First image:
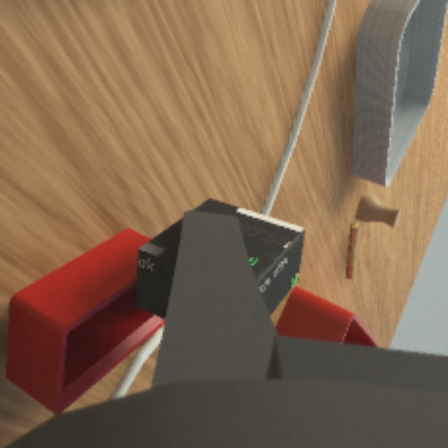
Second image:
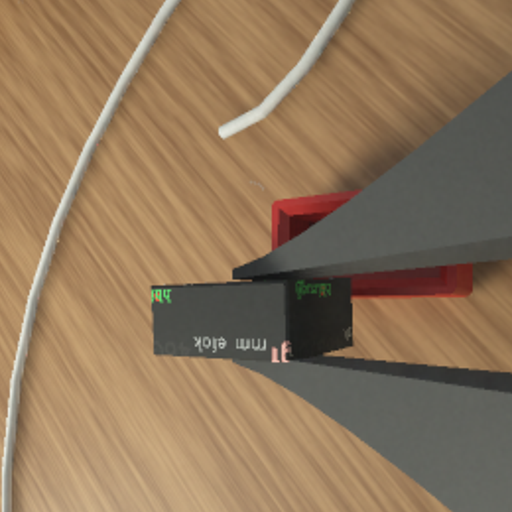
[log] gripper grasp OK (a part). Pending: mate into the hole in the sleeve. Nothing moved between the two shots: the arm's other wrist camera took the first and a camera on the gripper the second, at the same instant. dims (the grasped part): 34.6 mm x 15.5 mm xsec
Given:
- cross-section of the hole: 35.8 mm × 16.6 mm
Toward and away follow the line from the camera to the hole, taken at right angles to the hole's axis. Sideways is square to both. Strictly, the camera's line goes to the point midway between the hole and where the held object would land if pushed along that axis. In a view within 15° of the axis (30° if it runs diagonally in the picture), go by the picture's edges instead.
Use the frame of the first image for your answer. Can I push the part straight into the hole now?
No. Swing the part's rear end 5° down in the image, pivoting on its leading end. Move the part 22.9 mm down in the image and 2.6 mm closer to the camera. Then push it straight in.
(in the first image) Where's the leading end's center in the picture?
(173, 247)
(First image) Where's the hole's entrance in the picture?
(122, 325)
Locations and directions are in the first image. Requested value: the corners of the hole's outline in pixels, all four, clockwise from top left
(73, 335), (167, 266), (160, 318), (67, 395)
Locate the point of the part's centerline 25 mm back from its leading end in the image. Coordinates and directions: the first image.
(260, 279)
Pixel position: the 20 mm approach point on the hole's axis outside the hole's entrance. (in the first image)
(187, 365)
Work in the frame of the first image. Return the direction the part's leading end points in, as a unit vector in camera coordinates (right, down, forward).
[-0.87, -0.20, 0.46]
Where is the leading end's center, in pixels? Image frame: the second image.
(285, 311)
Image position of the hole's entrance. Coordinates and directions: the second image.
(355, 243)
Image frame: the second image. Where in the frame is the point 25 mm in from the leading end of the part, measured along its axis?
(226, 319)
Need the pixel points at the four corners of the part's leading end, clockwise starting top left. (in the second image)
(228, 284), (350, 279), (351, 343), (230, 339)
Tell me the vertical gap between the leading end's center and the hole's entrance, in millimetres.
1.5 mm
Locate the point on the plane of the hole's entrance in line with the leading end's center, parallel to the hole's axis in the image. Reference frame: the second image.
(288, 311)
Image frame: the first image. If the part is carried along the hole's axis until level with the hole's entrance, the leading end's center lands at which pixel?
(169, 244)
